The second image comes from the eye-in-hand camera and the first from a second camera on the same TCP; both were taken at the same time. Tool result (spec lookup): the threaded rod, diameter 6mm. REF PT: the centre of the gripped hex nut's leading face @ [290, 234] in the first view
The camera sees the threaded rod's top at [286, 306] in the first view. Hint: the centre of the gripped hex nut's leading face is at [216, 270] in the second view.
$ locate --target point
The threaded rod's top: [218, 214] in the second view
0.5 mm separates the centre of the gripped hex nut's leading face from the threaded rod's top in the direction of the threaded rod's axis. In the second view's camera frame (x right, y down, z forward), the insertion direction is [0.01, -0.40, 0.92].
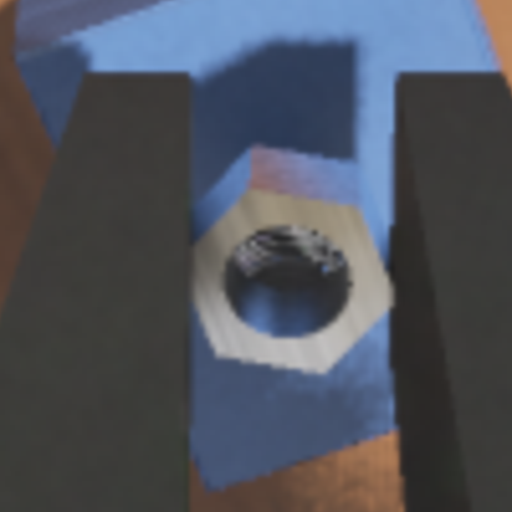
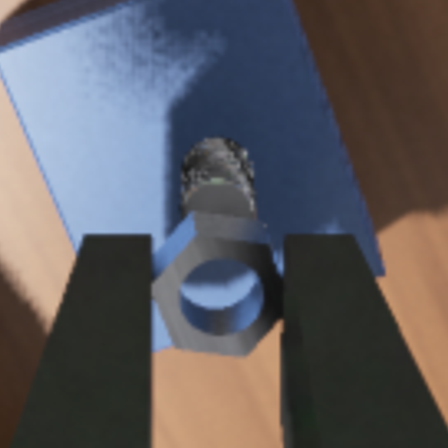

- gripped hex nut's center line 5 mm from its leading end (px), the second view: [221, 296]
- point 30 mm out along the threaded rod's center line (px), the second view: [222, 390]
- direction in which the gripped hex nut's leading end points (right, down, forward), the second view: [-0.05, -0.40, 0.92]
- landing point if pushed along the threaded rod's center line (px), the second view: [216, 268]
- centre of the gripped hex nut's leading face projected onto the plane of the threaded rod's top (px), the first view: [289, 230]
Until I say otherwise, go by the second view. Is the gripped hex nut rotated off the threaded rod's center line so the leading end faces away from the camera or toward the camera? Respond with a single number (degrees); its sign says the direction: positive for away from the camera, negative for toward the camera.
0
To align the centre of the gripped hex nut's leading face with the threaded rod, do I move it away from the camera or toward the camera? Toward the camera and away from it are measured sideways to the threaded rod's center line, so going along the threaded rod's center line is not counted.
toward
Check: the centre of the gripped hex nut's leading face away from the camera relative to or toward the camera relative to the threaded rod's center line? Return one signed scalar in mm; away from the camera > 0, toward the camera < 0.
+4.5
